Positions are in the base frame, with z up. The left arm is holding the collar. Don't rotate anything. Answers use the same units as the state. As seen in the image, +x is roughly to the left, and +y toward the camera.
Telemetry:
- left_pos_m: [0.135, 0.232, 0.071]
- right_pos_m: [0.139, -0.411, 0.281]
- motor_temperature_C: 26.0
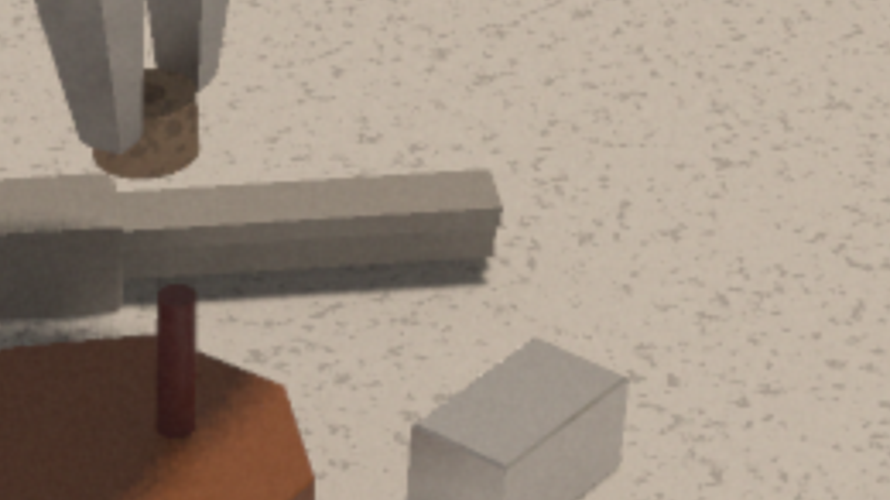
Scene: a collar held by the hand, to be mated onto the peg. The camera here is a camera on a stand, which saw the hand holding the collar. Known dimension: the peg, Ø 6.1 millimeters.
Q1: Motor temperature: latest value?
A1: 26.0 C
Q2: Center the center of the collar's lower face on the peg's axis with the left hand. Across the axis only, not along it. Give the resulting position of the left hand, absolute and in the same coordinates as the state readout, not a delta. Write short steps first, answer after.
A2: Now at [0.135, 0.232, 0.071]
Move by [-0.005, -0.008, 0.000]
x: 0.135 - 0.005 = 0.130
y: 0.232 - 0.008 = 0.224
z: 0.071 + 0.000 = 0.071
=> [0.130, 0.224, 0.071]
